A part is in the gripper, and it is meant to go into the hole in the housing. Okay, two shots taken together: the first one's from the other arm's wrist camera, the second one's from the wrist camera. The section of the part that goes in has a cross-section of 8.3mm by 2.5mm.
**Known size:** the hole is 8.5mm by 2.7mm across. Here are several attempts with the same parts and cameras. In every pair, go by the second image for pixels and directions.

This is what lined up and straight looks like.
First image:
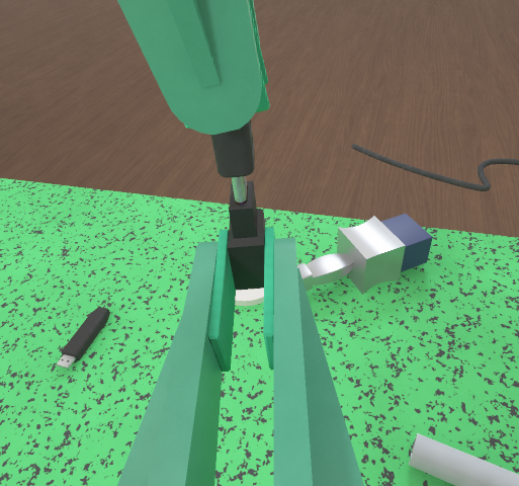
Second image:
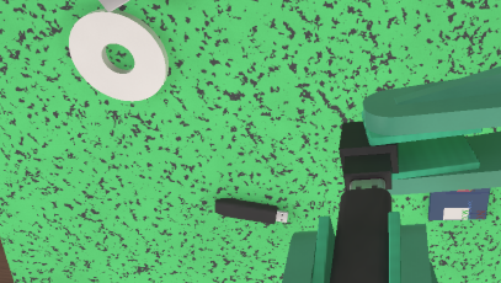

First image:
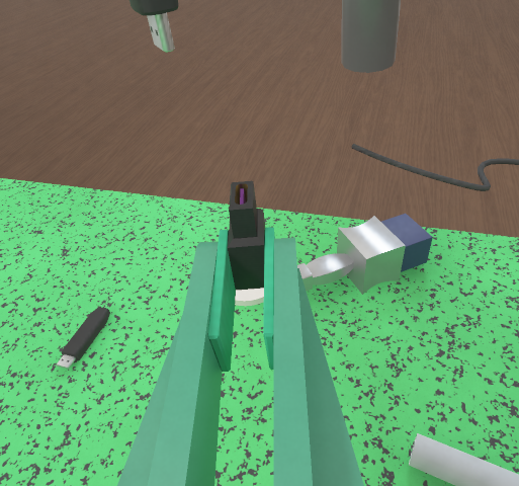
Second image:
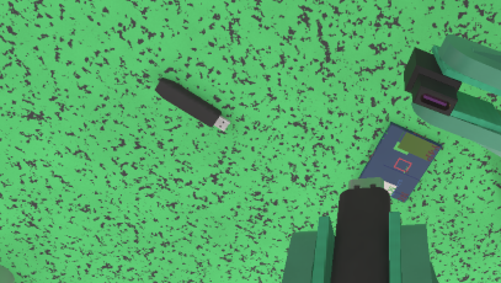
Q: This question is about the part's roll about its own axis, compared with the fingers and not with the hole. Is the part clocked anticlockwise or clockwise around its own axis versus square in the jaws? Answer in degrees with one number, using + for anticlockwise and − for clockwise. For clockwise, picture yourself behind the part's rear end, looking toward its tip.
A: 0
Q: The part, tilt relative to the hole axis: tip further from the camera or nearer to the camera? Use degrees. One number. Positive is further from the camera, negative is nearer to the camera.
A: -1
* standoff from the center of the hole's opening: 28 mm

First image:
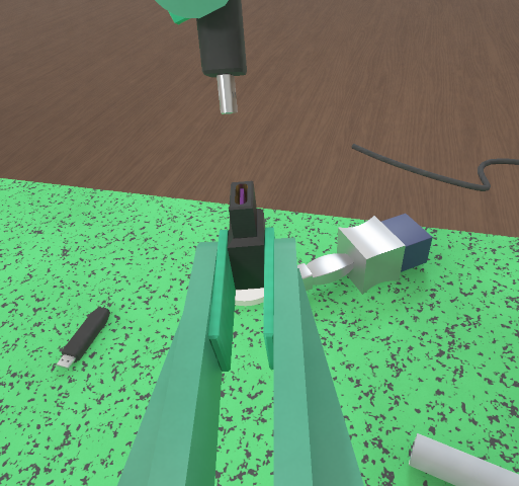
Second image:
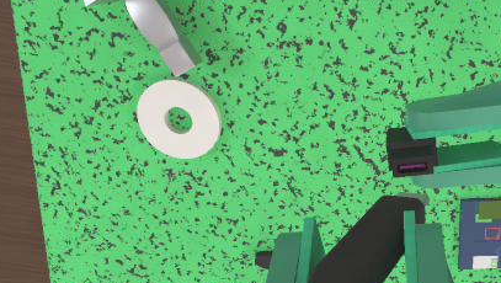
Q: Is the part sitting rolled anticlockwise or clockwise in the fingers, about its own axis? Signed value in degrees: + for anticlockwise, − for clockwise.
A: 0
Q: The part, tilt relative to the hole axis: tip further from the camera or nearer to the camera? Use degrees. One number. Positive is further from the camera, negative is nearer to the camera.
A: -1
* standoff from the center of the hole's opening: 18 mm
